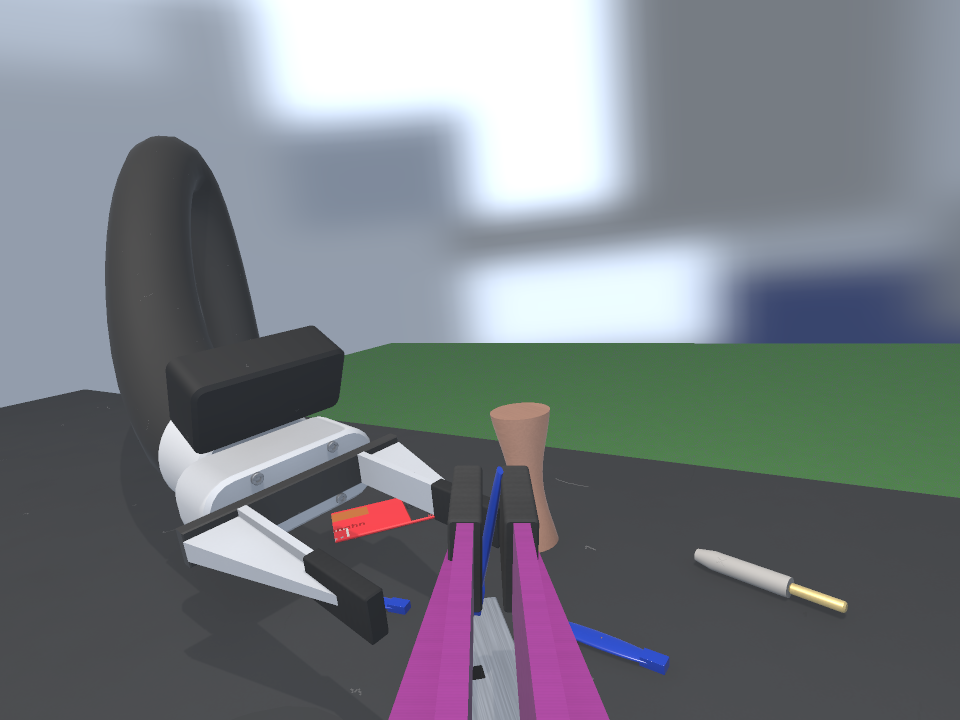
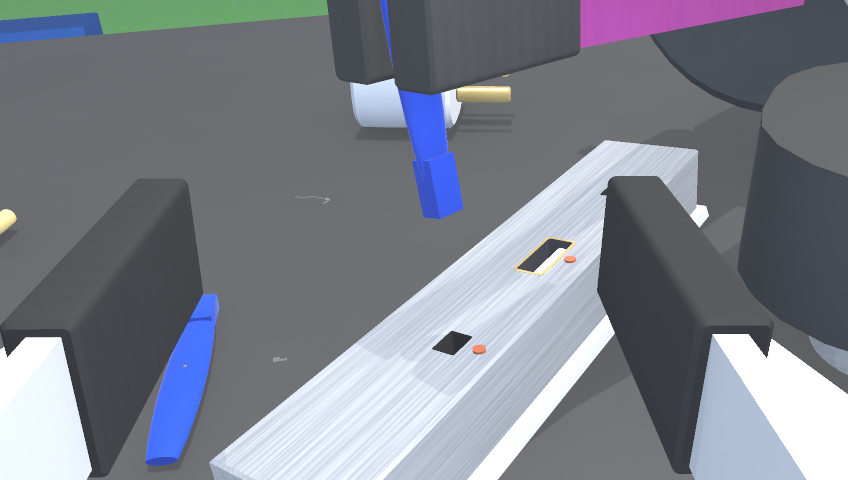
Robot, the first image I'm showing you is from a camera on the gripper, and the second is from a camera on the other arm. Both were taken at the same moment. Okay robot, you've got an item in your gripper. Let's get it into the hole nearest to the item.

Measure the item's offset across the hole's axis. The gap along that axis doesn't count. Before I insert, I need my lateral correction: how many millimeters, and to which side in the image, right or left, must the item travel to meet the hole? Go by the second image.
1.2 mm, left
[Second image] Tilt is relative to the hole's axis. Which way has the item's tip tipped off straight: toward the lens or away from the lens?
Toward the lens, by 10°.
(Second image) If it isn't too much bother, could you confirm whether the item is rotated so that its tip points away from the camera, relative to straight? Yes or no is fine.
No
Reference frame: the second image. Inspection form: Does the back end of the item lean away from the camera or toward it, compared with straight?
The back end leans 10° away from the camera.
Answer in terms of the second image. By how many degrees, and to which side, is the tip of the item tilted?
3° to the right
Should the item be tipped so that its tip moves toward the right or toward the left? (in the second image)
Its tip should move toward the left.
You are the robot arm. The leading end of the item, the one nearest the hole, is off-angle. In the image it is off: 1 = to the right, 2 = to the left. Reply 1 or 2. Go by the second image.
1
